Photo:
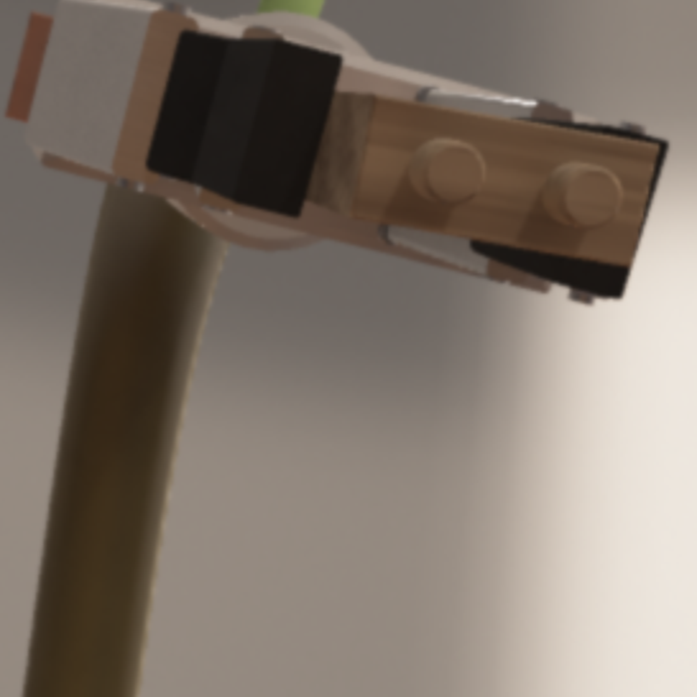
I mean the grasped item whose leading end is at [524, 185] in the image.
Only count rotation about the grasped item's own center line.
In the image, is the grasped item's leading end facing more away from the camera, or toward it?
Toward

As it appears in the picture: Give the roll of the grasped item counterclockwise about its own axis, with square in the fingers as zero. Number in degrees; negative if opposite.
4
